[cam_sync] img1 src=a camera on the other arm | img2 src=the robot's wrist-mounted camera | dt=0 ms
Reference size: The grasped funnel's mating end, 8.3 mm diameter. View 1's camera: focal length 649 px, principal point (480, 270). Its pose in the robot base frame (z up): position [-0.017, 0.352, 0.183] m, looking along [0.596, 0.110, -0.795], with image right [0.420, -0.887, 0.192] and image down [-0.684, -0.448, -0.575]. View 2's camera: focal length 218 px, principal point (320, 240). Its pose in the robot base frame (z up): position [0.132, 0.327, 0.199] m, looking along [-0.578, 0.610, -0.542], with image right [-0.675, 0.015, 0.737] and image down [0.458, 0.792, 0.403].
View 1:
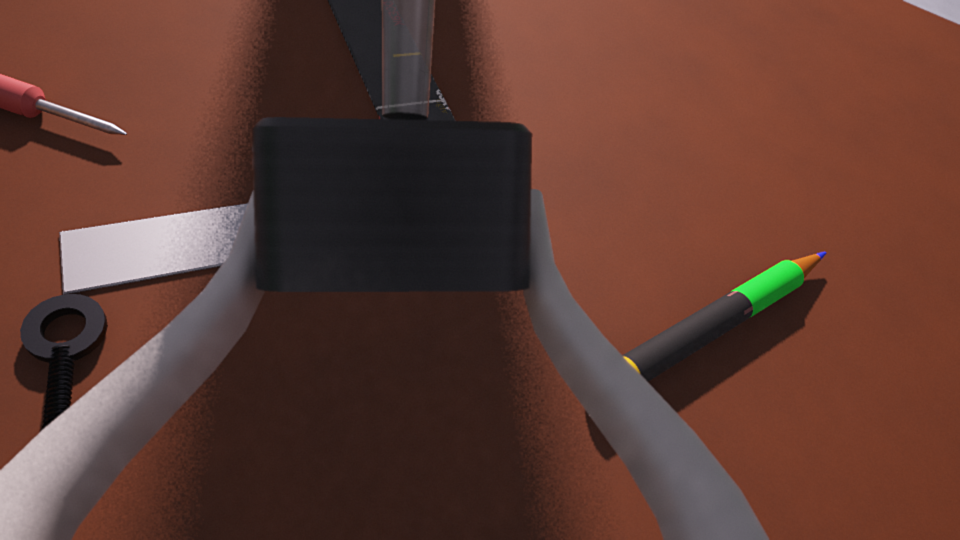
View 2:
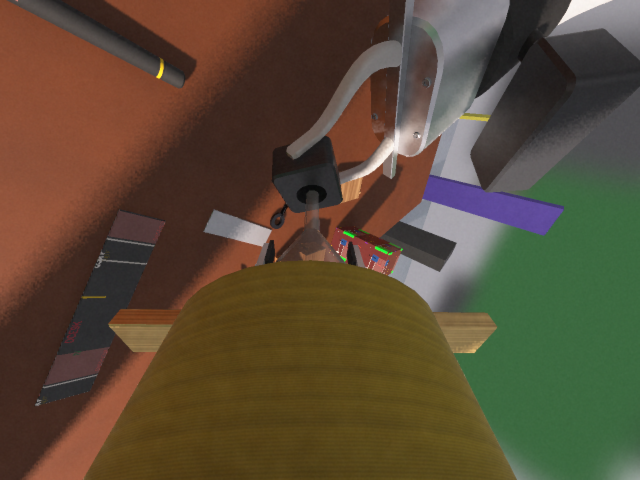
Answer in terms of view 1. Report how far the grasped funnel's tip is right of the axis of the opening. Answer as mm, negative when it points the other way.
3.2
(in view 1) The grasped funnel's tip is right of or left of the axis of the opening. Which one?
Right
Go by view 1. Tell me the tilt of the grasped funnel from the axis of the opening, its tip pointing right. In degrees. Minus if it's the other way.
-2
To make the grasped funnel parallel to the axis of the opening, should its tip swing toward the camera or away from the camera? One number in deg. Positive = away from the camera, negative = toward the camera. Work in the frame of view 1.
4
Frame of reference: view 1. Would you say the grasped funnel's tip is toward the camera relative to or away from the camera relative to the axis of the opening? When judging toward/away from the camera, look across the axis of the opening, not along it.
Toward
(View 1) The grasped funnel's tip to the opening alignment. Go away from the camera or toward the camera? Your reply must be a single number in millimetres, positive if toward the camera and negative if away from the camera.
-1.4
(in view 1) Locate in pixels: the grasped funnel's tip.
(405, 116)
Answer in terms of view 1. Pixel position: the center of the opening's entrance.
(383, 132)
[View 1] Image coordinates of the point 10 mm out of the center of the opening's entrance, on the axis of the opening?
(383, 63)
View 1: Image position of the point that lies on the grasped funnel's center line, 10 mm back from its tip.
(407, 48)
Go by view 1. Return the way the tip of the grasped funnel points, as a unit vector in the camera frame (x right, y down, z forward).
[-0.03, 1.00, 0.03]
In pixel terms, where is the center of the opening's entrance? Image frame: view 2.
(311, 195)
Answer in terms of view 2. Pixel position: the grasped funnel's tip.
(312, 194)
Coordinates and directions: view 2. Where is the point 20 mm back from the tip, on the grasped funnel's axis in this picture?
(311, 224)
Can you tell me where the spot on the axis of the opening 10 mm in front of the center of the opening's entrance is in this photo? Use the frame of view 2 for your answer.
(312, 209)
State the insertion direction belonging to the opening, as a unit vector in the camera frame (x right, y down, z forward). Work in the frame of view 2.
[-0.07, -0.89, 0.46]
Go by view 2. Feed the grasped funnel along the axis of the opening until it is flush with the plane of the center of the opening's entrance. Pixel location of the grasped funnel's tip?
(312, 191)
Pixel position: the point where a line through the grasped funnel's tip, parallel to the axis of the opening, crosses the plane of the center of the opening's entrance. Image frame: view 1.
(405, 131)
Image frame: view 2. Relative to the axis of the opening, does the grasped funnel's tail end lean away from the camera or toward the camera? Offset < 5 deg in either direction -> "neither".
neither
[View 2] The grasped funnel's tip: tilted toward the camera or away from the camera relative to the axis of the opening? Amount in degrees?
1 deg away
